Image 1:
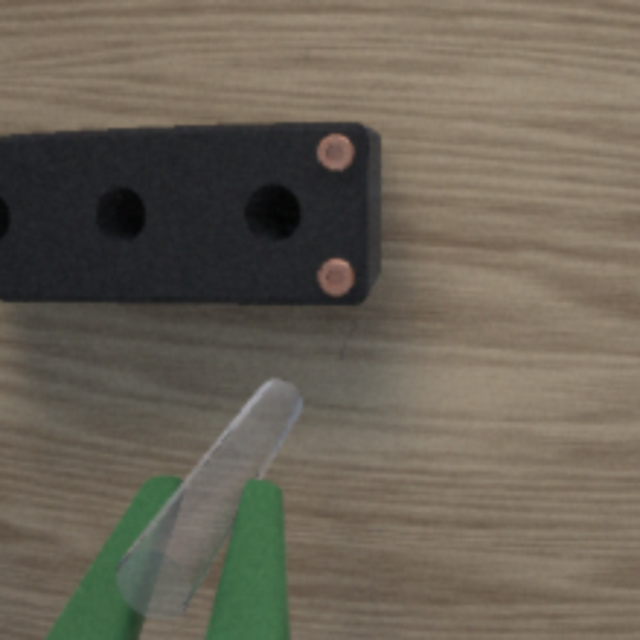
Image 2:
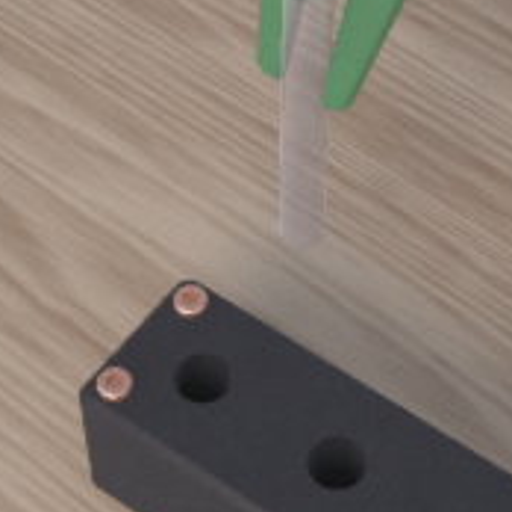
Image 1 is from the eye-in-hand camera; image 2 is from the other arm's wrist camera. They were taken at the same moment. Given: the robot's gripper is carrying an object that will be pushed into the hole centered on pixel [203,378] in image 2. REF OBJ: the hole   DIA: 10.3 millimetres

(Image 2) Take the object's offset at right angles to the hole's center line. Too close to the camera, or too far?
Too far.

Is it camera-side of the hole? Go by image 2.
No.

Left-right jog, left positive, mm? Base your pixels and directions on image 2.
18 mm

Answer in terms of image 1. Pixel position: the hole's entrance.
(272, 213)

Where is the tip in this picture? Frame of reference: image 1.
(280, 400)

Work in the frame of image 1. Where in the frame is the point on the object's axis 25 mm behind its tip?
(246, 449)

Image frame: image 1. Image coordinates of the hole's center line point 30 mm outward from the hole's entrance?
(228, 227)

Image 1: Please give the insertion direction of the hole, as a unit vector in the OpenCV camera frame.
[0.00, -0.17, 0.99]

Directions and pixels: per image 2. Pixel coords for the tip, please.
(301, 233)

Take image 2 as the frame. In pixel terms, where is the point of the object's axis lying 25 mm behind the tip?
(303, 147)

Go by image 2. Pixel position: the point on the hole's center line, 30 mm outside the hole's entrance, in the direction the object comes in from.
(197, 281)

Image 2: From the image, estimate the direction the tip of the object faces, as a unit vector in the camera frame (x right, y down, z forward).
[-0.04, 0.62, 0.78]

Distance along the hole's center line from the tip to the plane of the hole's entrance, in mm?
6 mm

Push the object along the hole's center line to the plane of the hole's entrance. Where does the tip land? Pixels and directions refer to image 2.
(300, 253)

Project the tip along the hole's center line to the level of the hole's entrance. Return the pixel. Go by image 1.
(286, 390)
